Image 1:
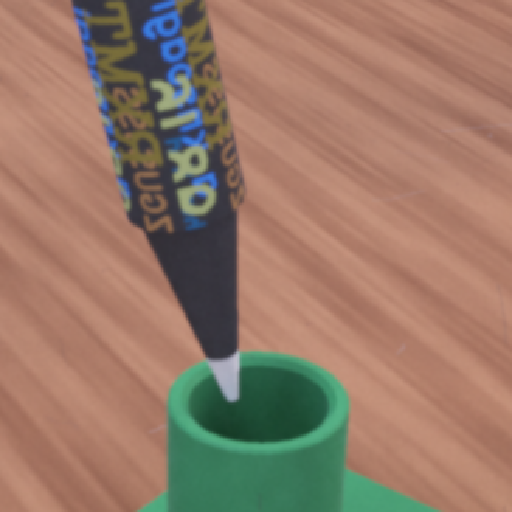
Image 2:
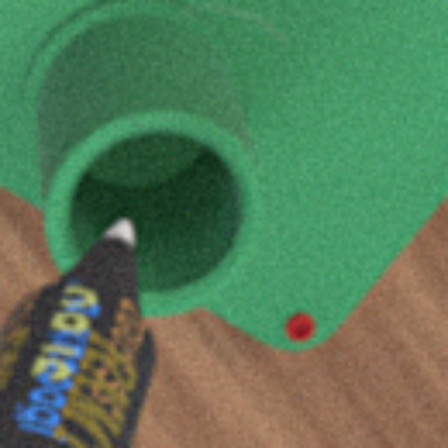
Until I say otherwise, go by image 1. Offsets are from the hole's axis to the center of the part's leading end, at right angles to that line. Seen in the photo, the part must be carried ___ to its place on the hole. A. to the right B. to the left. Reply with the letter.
A
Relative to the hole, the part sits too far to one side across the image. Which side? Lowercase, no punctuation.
left
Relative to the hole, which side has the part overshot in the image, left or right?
Left
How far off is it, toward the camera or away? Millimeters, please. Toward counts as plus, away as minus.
+1 mm
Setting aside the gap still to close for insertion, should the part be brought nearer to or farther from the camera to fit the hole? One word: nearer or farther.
farther
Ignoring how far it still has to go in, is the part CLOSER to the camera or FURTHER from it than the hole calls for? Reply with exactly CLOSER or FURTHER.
CLOSER
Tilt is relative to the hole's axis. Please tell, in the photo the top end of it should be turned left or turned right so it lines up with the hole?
right
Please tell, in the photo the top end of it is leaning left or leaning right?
left
